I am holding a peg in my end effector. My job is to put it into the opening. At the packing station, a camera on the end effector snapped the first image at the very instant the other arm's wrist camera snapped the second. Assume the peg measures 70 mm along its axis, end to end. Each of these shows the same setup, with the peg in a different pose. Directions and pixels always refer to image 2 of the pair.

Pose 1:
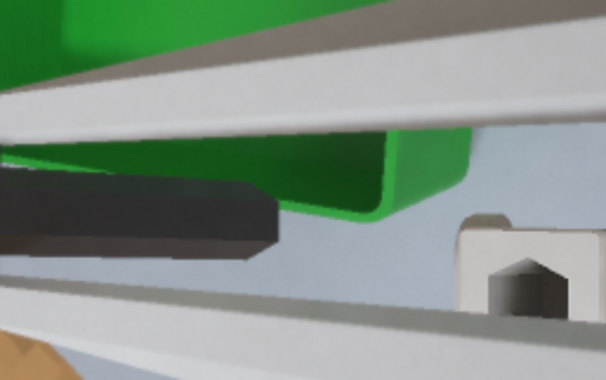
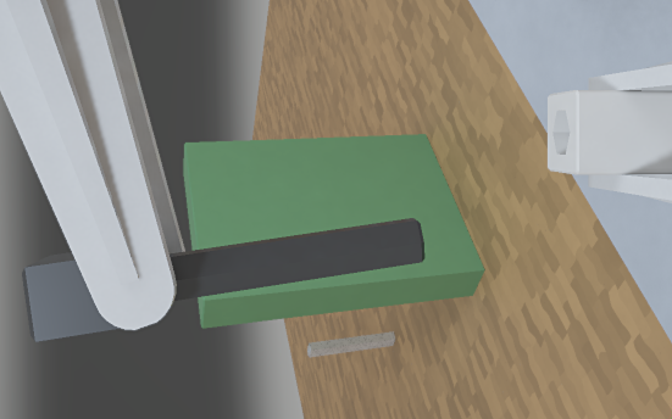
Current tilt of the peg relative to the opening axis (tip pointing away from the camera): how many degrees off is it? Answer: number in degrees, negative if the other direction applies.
-1
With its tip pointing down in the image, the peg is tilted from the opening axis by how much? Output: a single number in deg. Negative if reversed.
-7
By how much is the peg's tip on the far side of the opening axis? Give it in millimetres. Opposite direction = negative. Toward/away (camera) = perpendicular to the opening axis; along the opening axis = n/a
9.6
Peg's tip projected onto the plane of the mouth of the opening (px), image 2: (546, 236)

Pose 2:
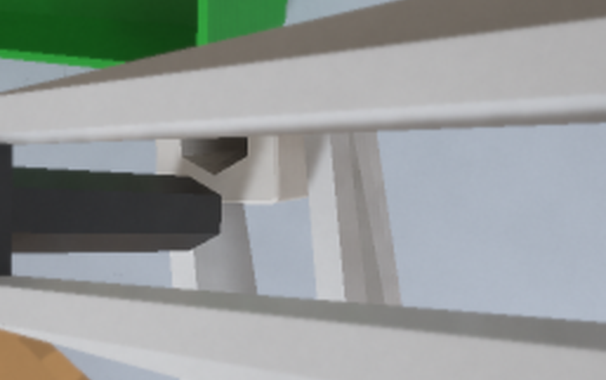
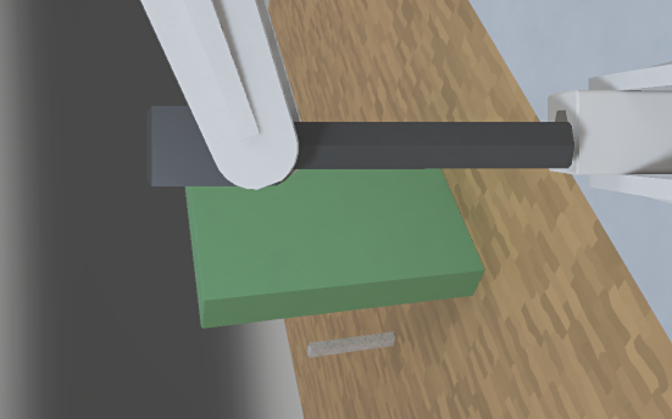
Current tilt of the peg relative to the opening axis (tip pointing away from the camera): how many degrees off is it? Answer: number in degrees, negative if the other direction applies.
-5
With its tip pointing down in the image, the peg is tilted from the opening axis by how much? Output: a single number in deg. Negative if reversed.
0
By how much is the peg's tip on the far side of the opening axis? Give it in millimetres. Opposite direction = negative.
-9.2
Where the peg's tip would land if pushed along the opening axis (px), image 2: (579, 144)

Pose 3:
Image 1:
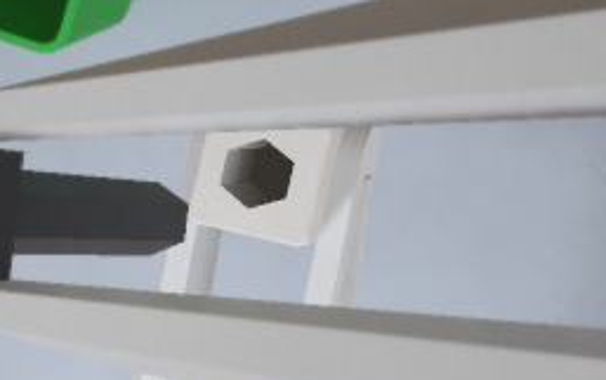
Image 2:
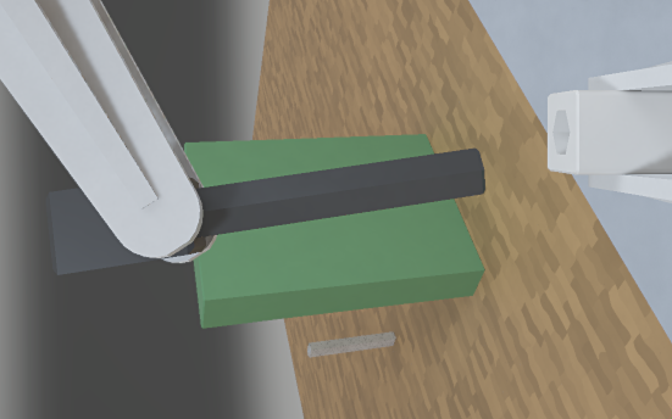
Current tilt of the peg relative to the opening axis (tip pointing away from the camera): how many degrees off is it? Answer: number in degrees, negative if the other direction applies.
-2
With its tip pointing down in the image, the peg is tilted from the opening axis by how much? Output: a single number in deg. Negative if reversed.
-8
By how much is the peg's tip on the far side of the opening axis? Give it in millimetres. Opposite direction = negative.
-6.7
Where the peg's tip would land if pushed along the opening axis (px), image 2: (574, 170)
